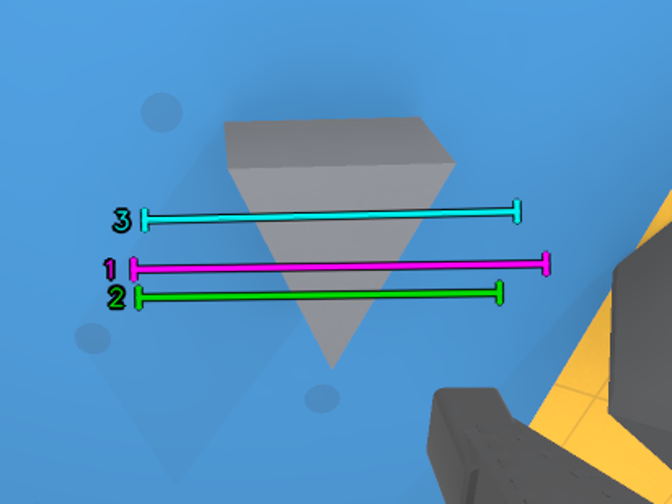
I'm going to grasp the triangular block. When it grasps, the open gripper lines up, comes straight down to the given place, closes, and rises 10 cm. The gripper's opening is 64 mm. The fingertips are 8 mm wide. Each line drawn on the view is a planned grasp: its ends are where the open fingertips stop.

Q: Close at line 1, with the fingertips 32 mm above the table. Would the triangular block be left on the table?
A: Yes
